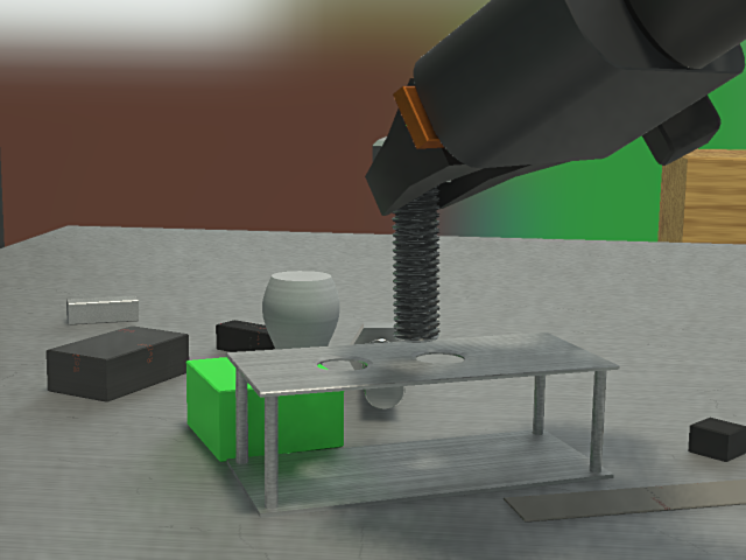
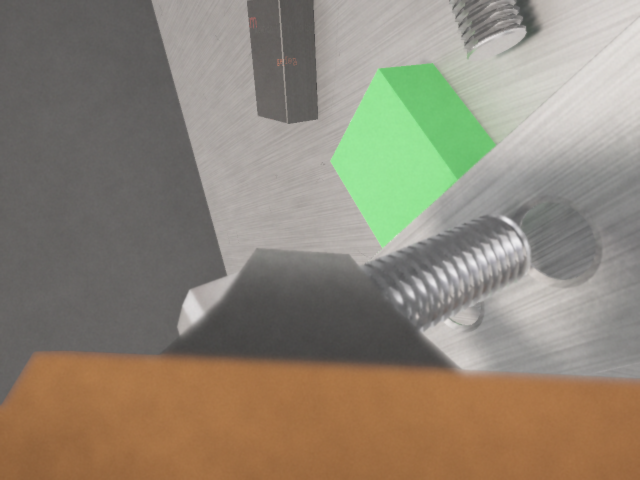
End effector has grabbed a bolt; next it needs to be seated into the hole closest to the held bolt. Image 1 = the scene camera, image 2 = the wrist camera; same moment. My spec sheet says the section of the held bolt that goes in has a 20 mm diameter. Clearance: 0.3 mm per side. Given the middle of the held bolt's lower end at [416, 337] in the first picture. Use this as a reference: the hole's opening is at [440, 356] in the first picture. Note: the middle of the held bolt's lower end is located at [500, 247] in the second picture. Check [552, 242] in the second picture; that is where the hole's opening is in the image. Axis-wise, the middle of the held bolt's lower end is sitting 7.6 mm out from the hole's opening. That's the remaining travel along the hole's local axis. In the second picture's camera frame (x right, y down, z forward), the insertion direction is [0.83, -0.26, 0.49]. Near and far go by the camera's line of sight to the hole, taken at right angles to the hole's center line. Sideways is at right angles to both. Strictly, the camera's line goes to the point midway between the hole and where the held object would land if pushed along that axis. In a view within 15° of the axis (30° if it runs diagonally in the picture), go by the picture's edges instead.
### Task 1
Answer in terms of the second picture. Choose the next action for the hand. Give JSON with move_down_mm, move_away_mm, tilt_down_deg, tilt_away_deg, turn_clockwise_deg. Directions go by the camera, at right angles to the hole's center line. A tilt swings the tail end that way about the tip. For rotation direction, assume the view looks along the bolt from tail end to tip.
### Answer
{"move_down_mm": 4.0, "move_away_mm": -9.1, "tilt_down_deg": -2, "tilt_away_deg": -2, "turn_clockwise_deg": 0}
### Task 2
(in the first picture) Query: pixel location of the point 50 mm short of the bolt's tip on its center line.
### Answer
[415, 217]
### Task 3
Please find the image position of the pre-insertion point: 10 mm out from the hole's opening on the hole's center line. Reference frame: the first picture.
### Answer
[440, 332]
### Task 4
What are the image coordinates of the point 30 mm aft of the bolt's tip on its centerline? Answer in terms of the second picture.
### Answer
[416, 286]
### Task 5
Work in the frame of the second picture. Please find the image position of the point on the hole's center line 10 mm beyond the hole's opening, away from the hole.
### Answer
[528, 253]
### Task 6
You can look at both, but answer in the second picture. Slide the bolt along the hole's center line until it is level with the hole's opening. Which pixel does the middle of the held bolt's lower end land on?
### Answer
[518, 240]
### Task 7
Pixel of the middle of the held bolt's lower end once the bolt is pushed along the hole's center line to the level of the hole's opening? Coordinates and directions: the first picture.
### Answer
[416, 354]
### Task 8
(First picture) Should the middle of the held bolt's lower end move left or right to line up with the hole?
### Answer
Right
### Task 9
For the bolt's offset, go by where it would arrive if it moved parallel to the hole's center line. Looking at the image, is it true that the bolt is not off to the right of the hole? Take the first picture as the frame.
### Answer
Yes
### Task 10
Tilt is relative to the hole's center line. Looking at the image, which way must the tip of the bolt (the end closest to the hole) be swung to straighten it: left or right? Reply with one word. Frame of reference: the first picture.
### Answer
left
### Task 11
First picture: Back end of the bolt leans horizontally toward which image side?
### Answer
Left
